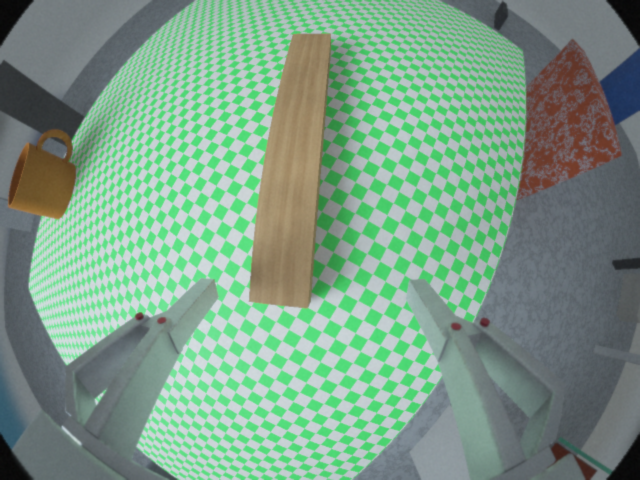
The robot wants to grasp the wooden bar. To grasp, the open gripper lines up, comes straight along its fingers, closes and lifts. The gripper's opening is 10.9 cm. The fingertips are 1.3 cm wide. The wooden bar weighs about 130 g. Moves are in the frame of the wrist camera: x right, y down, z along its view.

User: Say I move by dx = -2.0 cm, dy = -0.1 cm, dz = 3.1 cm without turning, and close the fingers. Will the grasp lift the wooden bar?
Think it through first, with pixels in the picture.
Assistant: Open fingertips: [211, 277] and [363, 279]
Their height above the table: 0.7 cm
Way in: clear.
The fingers overlap it by 2.2 cm from their tips.
Width at the pads: 3.8 cm
Once gripped, the pads press on it head-on.
Weight: about 130 g
Center of mass: [298, 134]
The pads can hold that.
Answer: Yes.
